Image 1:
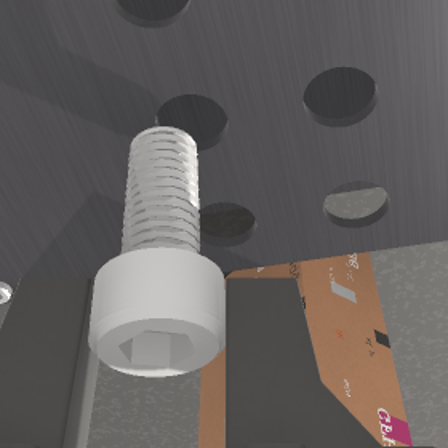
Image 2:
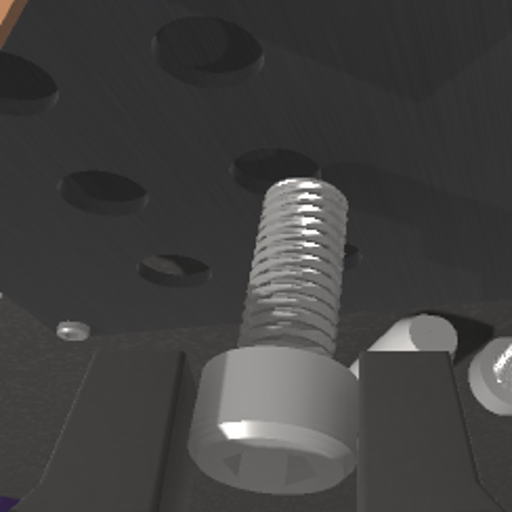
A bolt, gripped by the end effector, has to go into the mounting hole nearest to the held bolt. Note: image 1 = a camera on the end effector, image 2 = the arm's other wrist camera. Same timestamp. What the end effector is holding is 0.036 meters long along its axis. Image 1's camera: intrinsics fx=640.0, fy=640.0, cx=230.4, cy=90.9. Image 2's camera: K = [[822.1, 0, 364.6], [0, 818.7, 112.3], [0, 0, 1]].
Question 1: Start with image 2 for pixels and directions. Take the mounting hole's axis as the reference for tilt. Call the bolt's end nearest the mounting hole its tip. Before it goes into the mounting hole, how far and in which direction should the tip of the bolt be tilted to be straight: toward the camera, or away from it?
6.4° toward the camera

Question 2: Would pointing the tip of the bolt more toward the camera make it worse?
No

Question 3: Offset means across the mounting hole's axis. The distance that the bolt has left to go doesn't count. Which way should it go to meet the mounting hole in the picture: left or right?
Left

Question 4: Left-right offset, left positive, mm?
-4.6 mm

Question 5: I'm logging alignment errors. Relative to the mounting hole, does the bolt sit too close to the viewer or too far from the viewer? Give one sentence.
It sits too close to the viewer.

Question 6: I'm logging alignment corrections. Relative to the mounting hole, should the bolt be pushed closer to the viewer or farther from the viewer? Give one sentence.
It should be pushed farther from the viewer.

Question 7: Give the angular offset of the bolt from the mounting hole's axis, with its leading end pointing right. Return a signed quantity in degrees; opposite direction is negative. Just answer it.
+4.1

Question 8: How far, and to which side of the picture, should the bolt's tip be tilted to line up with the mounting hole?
4.1° to the left
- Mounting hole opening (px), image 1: [191, 123]
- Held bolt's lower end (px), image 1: [163, 148]
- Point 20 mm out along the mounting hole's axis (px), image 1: [185, 203]
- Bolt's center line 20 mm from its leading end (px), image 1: [161, 245]
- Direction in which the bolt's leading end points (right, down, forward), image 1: [-0.06, -0.67, 0.74]
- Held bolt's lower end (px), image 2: [306, 201]
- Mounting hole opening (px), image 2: [275, 173]
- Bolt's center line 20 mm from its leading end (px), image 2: [288, 332]
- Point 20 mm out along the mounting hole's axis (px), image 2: [265, 303]
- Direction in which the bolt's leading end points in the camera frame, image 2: [0.06, -0.72, 0.69]
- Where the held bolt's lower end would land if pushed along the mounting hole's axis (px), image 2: [308, 169]
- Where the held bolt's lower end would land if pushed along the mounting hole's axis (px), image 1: [166, 129]

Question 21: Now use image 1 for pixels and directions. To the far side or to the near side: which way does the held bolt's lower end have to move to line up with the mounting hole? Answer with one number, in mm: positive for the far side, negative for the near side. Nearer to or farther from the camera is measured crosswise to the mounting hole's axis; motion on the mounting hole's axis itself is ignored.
-1.8
